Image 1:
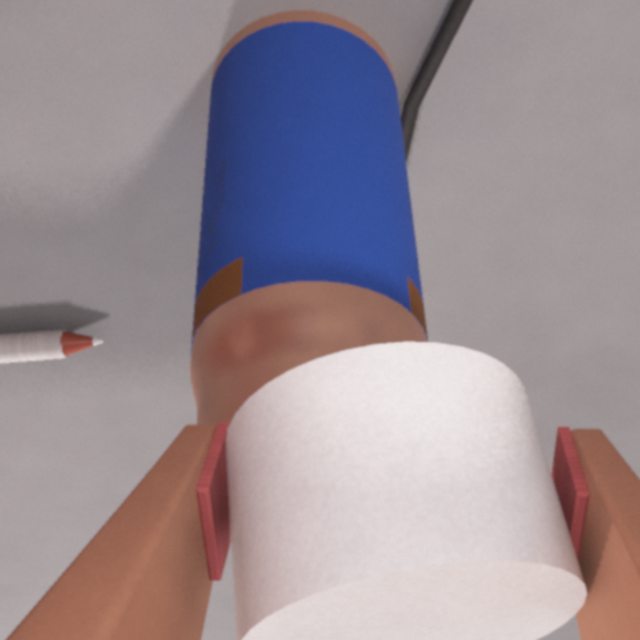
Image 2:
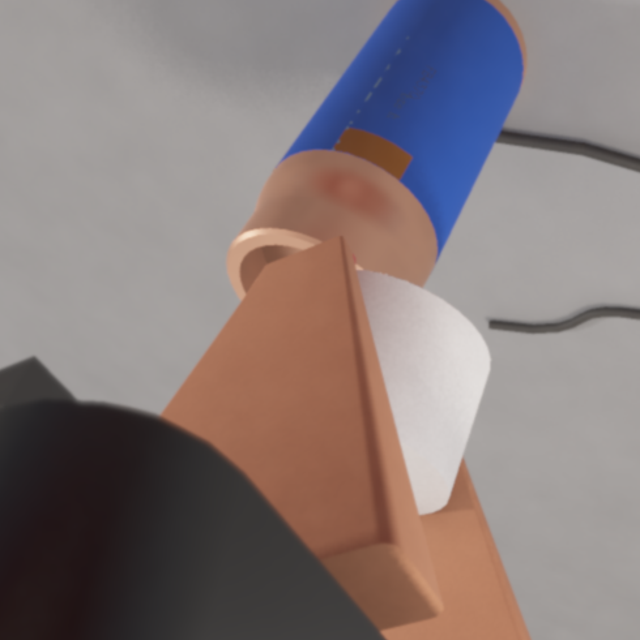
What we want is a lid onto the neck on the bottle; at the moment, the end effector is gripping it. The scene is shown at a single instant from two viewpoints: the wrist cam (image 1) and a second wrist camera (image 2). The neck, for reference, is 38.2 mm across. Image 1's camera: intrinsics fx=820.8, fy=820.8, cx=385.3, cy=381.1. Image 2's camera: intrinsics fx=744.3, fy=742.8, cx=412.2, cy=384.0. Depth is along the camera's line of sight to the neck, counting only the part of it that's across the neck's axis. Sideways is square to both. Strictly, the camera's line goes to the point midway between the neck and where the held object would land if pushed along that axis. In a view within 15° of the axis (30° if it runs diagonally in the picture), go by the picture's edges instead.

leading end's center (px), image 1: (378, 433)
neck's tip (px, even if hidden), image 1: (314, 476)
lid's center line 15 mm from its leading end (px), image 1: (395, 528)
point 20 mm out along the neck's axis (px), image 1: (317, 596)
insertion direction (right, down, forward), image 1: [-0.07, -0.83, 0.56]
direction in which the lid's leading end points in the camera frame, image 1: [-0.16, -0.82, 0.55]
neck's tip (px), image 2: (307, 301)
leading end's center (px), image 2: (387, 339)
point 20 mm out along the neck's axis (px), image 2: (263, 374)
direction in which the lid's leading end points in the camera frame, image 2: [0.31, -0.83, 0.47]
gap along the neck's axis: 0.21 cm
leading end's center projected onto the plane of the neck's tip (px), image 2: (391, 331)
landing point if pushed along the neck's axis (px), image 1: (377, 420)
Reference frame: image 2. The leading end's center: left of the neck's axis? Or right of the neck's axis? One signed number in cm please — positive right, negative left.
1.83
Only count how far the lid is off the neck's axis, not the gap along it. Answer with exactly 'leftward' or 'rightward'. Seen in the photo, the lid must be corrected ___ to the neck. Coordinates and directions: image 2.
leftward
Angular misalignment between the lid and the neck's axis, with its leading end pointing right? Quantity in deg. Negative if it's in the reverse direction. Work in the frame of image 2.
-4
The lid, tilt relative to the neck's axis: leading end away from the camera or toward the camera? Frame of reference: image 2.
toward
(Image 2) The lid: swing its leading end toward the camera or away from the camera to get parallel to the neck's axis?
away
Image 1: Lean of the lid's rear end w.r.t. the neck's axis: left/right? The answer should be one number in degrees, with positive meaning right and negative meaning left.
5
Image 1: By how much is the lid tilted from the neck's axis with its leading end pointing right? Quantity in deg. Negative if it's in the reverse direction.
-5
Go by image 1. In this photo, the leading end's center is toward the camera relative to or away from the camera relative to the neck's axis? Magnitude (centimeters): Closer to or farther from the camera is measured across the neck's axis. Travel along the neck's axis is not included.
toward, 1.62 cm
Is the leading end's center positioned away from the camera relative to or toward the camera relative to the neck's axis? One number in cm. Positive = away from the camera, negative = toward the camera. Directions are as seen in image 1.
-1.62
